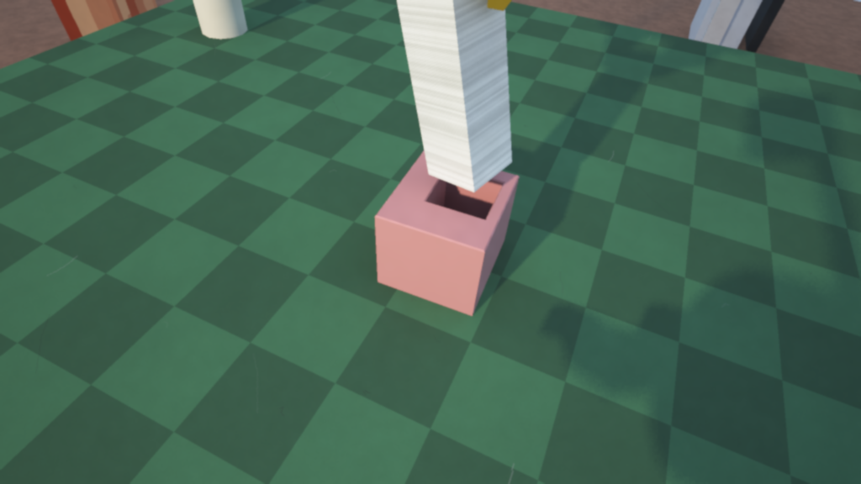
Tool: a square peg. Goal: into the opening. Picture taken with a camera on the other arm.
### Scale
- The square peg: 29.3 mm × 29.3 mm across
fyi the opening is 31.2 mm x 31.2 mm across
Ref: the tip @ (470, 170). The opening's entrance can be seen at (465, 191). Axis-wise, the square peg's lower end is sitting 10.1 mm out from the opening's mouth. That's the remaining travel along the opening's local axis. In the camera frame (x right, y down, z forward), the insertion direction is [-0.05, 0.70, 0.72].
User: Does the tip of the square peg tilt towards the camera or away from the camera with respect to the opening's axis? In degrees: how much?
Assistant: 3 deg towards

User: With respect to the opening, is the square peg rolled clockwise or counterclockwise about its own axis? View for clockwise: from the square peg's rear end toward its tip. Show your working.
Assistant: Across its tip, its midline runs from (450, 163) to (491, 178)
Matched to the opening, that would run from (445, 168) to (496, 172)
So it's rolled about 21° clockwise
So: Clockwise

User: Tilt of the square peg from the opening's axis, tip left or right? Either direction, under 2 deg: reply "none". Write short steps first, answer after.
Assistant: Tip at (470, 170)
50 mm back along its center line: (459, 72)
If it were straight, that would be at (483, 74)
The difference has a component of 24.9 px left
At about 2.36 px/mm, that's 24.9 / 2.36 = 10.6 mm
Its rear end leans asin(10.6 / 50) = 12° that way, so its tip points right
So: Right

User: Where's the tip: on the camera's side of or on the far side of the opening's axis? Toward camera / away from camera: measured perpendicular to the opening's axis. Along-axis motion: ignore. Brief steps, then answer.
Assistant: Tip at (470, 170), opening at (465, 191)
Gap along the axis ≈ 10.1 mm
Pushed straight in, it lands at (468, 186)
Its miss has a component of 5.1 px away from the camera
Scale that way ≈ 1.24 px/mm
Offset = 5.1 / 1.24 = 4.1 mm
So: Far side

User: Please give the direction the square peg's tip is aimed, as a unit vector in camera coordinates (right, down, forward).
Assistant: [0.15, 0.74, 0.65]

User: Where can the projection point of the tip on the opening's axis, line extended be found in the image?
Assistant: (467, 175)

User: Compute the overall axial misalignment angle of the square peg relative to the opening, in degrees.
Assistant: 13
